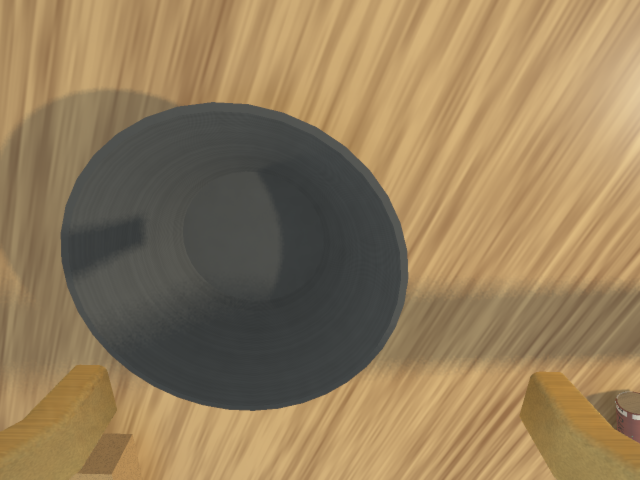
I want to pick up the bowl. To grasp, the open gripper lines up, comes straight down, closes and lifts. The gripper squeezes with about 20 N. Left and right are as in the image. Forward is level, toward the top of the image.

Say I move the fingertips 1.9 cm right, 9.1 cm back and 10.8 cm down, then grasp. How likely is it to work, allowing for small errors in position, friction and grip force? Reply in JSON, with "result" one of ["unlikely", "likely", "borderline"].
{"result": "unlikely"}

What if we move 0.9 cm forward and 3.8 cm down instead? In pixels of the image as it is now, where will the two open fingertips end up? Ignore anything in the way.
[160, 286] and [478, 290]

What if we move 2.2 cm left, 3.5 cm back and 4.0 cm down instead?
[124, 383] and [400, 387]

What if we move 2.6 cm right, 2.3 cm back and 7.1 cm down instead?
[258, 311] and [500, 314]

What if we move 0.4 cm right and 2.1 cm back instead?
[142, 447] and [524, 453]

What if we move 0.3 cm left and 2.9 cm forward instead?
[73, 293] and [537, 300]

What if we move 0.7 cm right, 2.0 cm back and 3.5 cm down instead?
[189, 361] and [488, 366]

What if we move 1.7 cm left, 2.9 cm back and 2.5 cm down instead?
[115, 400] and [424, 404]
